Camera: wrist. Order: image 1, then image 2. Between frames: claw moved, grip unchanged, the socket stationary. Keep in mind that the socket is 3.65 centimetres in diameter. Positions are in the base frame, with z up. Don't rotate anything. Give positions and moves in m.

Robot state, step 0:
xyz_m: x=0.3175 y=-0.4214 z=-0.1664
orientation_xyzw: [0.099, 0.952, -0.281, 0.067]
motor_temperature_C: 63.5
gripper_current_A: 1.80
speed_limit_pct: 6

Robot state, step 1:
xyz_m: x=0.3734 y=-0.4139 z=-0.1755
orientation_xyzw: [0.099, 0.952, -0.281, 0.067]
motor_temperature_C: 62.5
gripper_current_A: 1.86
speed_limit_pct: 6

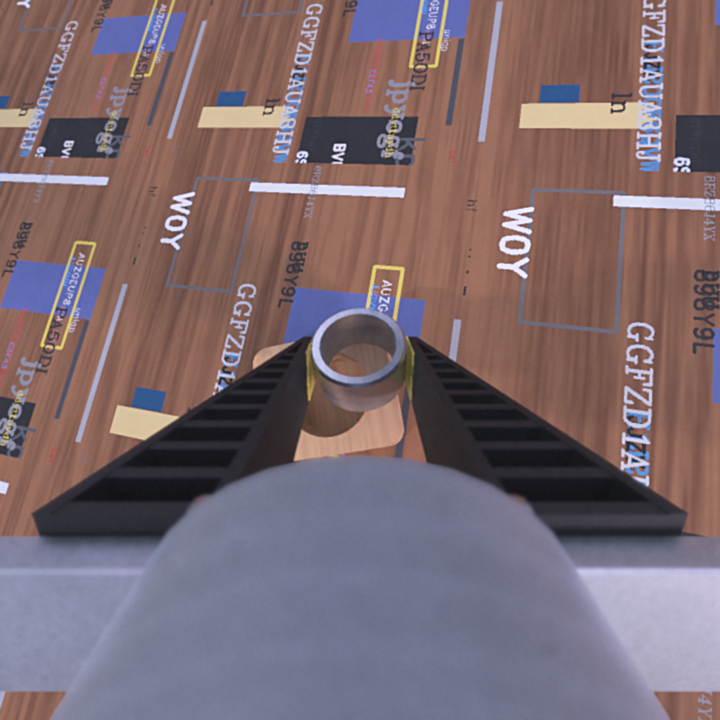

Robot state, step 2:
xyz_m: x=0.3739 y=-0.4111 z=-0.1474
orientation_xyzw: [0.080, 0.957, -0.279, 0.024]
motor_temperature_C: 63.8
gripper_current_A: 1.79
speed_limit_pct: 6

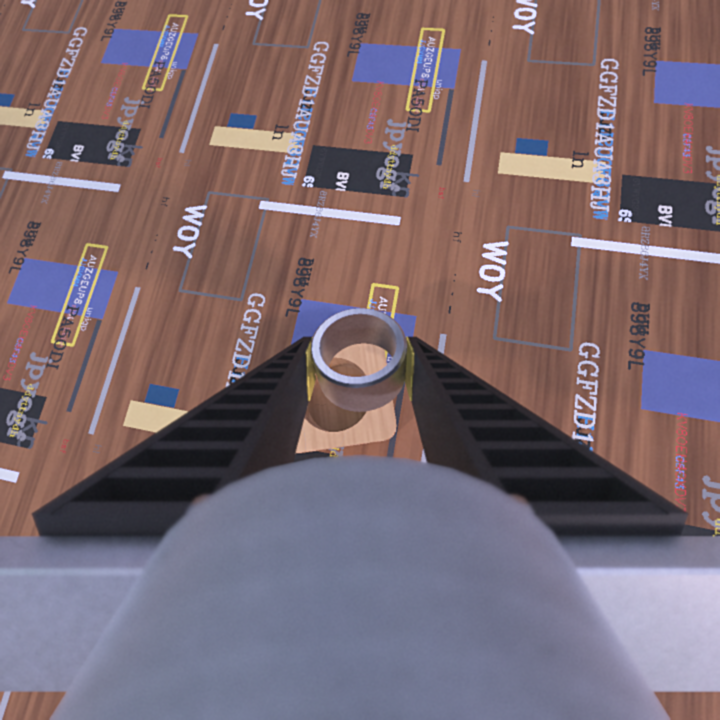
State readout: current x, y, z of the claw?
x=0.3739 y=-0.4111 z=-0.1474

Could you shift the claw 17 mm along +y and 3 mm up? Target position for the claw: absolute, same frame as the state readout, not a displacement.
x=0.3739 y=-0.3941 z=-0.1444

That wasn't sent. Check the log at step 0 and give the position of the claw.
x=0.3175 y=-0.4214 z=-0.1664

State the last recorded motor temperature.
63.8 C
